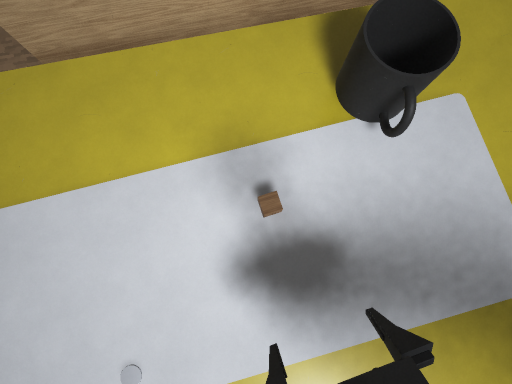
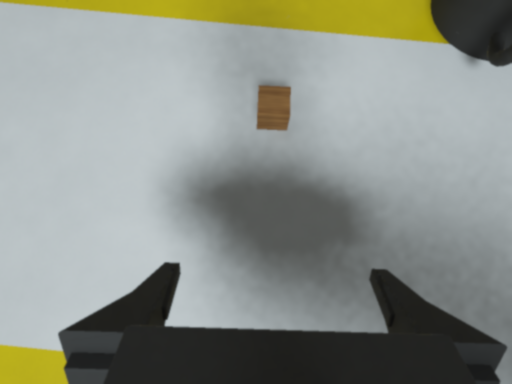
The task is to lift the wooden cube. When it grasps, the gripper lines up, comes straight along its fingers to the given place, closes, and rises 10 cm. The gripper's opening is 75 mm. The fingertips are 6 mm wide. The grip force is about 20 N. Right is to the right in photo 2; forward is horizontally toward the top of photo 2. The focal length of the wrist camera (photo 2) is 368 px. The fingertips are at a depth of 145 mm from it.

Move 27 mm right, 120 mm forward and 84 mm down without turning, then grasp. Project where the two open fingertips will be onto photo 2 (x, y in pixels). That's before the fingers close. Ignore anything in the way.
(250, 106) and (355, 110)

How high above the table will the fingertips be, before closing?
6 mm

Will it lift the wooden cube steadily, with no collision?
Yes.

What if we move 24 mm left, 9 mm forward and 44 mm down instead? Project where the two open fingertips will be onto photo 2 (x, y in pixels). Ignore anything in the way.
(150, 257) and (295, 261)

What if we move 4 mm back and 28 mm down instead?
(190, 283) and (351, 288)
